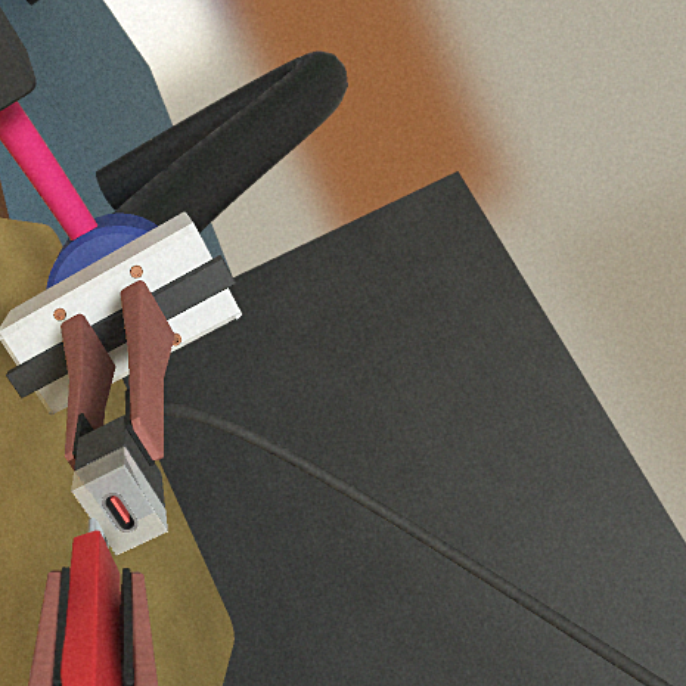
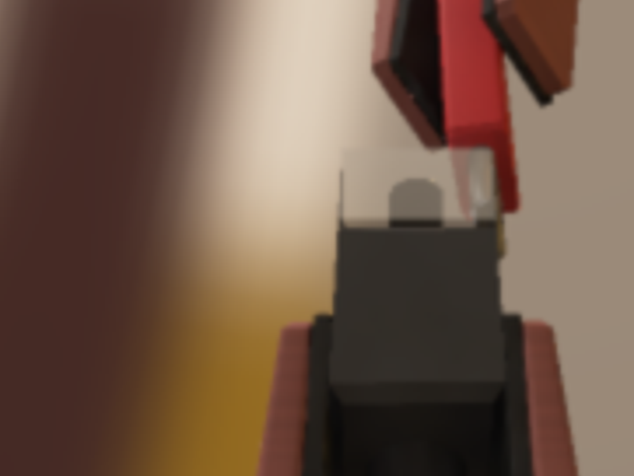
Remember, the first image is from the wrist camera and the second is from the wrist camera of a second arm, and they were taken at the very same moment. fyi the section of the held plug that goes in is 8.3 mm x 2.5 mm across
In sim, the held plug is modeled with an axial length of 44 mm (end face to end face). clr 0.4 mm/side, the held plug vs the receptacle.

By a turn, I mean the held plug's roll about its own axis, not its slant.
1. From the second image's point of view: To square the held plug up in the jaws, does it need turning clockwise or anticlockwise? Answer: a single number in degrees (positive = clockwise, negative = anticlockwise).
-23
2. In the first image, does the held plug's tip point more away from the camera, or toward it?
away
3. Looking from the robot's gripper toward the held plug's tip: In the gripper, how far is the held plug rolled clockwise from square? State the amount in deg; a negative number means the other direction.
-23
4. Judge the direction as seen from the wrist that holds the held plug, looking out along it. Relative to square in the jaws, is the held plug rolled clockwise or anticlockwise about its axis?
anticlockwise
